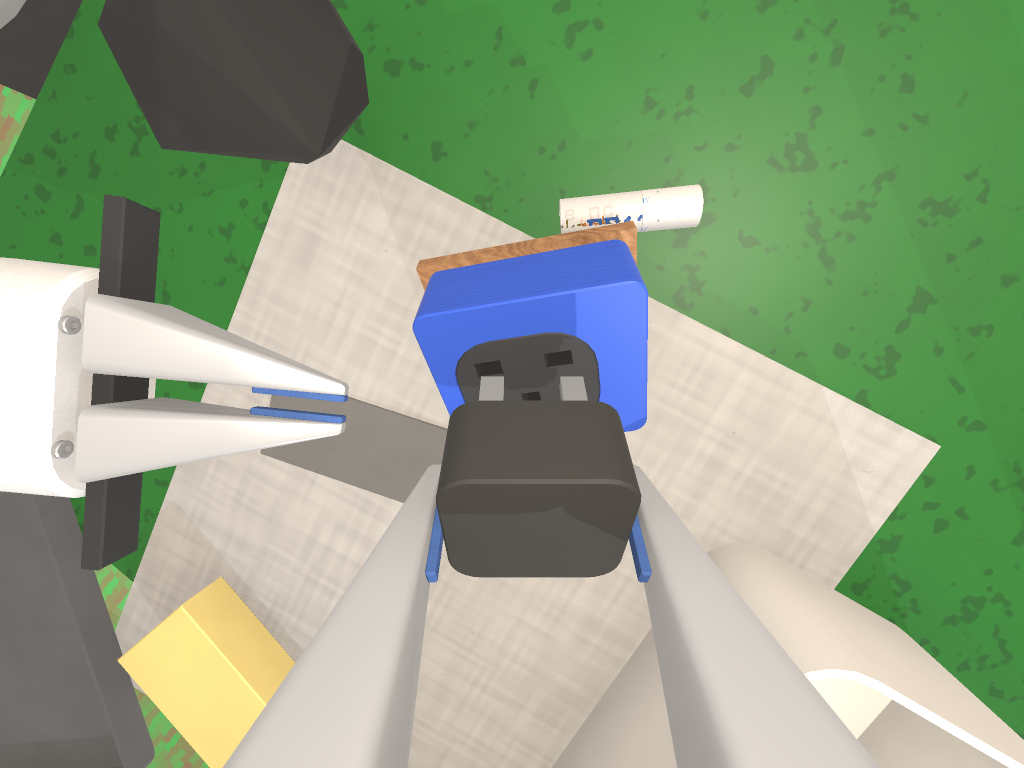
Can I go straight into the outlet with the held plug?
Not yet. Roll the held plug 11 degrees anticlockwise, as seen from its rear end. Move the held plug 1 mm to the left and 4 mm away from the viewer. Then guide it straight in.
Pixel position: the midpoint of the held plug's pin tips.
(531, 405)
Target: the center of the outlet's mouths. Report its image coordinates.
(528, 386)
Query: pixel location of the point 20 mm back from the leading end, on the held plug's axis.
(533, 458)
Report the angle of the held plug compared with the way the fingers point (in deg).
0
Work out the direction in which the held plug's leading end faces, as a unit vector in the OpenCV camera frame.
[0.00, -0.65, 0.76]
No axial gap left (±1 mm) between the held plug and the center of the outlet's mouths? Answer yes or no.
no
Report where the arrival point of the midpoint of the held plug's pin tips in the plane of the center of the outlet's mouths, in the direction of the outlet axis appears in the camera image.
(530, 378)
